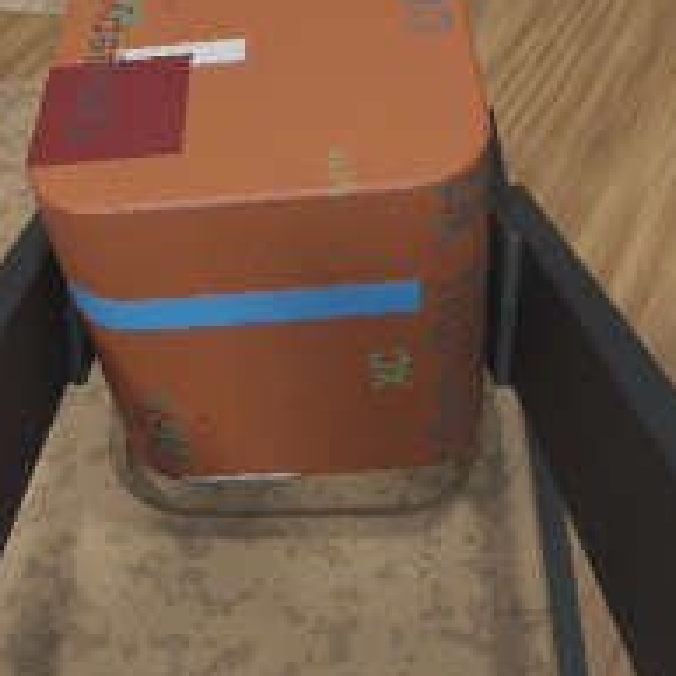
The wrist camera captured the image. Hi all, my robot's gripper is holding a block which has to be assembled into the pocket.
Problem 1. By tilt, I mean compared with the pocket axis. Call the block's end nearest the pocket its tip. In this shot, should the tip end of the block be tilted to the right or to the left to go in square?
It should be tilted to the left.
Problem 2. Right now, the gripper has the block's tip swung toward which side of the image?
Right
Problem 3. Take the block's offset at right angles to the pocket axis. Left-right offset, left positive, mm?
-1.3 mm
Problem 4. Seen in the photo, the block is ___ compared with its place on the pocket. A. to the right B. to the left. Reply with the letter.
A
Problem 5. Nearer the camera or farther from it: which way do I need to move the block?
Farther from it.
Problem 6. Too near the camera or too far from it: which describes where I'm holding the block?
Too near the camera.
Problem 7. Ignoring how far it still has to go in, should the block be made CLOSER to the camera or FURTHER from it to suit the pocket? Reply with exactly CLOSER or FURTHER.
FURTHER
